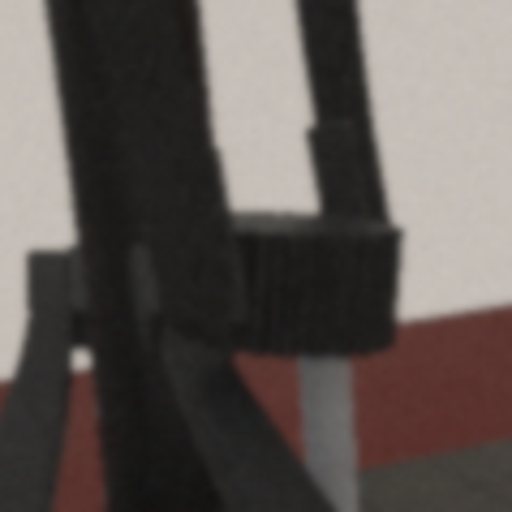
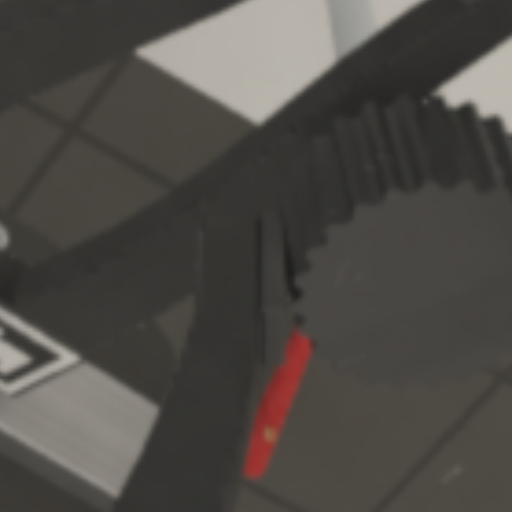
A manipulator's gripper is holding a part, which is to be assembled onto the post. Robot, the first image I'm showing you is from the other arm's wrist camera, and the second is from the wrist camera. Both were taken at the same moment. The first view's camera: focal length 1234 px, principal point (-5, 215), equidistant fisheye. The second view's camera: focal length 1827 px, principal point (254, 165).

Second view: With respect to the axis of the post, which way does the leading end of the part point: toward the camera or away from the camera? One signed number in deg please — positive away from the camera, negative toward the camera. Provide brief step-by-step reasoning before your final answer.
If it were straight, the part would be seen about 32° from end-on
It's seen about 40° from end-on
Its back end leans 40 - 32 = 8° away from the camera, so its leading end points toward the camera
Answer: -8

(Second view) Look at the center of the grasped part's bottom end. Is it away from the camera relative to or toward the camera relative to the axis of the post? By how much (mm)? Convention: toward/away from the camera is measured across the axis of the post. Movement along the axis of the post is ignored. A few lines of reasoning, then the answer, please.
The second view: leading end at (406, 201), post at (395, 238)
The first view: leading end at (284, 335), post at (323, 355)
Let g be the gap along the axis, d the offset away from the second view's camera, and s the offset to the right in the second view
s ≈ 1.8 mm
In the second view it looks -3.5 mm out along the axis: 0.55 g + 0.83 d - 0.01 s = -3.5
In the first view it looks 2.7 mm out along the axis: 0.98 g - 0.07 d + 0.18 s = 2.7
Solving: g = 2.0 mm, d = -5.5 mm
Answer: toward, 5.5 mm

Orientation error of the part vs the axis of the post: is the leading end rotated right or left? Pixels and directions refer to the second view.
left
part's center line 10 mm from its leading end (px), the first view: (289, 252)
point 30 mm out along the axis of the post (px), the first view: (301, 97)
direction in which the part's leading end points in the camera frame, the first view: [-0.03, 0.99, 0.10]
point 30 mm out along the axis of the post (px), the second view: (431, 419)
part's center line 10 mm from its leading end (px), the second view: (424, 266)
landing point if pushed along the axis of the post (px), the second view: (404, 190)
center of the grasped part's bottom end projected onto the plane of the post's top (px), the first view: (285, 353)
